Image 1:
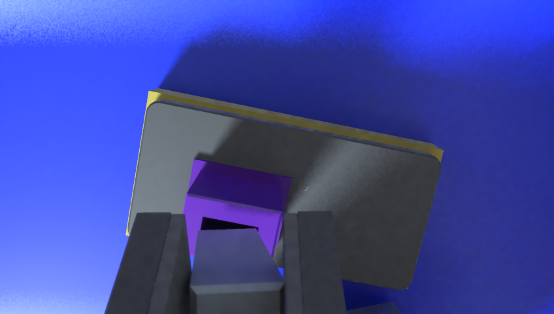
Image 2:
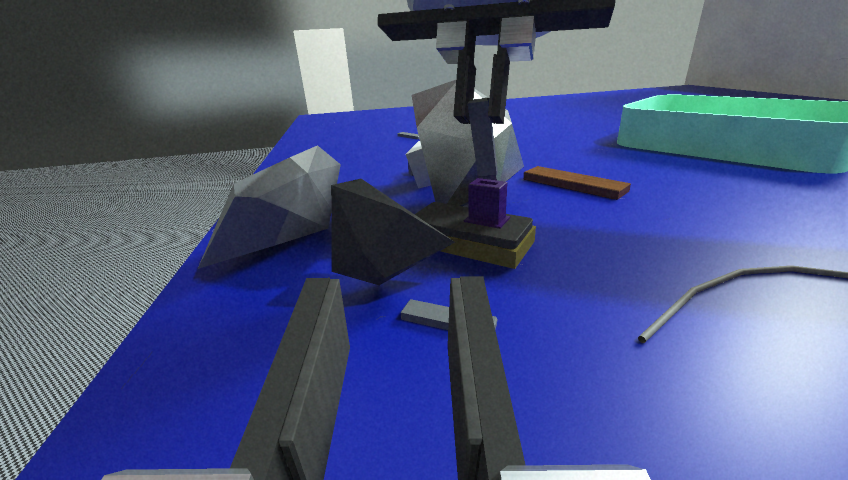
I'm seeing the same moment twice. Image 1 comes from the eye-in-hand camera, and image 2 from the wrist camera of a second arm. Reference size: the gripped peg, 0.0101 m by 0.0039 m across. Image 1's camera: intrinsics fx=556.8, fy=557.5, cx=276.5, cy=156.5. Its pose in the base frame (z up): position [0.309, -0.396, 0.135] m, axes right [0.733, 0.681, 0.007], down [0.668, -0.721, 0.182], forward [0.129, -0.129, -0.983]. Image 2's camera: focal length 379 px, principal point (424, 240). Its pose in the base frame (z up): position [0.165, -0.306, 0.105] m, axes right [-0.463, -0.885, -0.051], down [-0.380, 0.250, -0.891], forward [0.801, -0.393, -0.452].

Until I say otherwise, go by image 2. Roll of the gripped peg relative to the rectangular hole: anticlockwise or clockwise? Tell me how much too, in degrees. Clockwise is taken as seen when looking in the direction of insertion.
Anticlockwise, 11.8 degrees
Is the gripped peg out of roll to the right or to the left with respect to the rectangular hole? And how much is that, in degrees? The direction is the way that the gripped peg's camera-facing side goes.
Right, 11.8 degrees
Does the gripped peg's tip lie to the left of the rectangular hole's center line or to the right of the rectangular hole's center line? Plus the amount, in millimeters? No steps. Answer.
Left, 0.1 mm
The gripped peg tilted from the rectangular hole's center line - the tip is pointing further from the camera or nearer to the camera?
Further
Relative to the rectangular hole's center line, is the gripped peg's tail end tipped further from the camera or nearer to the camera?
Nearer
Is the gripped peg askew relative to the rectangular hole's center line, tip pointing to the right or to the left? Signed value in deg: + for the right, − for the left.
+8.0
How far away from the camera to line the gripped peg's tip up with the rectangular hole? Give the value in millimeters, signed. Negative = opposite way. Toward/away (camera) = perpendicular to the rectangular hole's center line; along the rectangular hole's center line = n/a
+0.1
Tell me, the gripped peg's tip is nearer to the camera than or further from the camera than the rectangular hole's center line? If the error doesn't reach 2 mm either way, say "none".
none
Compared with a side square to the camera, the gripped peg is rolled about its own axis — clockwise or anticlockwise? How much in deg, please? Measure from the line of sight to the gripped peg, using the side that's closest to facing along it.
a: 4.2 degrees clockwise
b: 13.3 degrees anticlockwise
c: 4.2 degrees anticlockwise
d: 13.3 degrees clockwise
d
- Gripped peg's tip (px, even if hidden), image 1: (227, 239)
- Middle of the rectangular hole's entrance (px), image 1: (228, 233)
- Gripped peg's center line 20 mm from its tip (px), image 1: (231, 263)
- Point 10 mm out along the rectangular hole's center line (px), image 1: (224, 252)
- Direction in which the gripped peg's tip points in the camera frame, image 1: [-0.12, -0.02, 0.99]
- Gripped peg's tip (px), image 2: (488, 175)
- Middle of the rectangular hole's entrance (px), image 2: (488, 182)
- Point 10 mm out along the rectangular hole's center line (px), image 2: (488, 164)
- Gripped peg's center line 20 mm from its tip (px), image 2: (483, 139)
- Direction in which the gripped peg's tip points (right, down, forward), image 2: [0.21, 0.81, 0.54]
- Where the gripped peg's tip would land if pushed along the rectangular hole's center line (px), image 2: (487, 182)
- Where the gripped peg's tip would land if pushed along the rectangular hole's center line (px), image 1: (228, 232)
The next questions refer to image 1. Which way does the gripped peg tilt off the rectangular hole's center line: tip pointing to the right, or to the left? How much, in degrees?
Left, 4.0 degrees
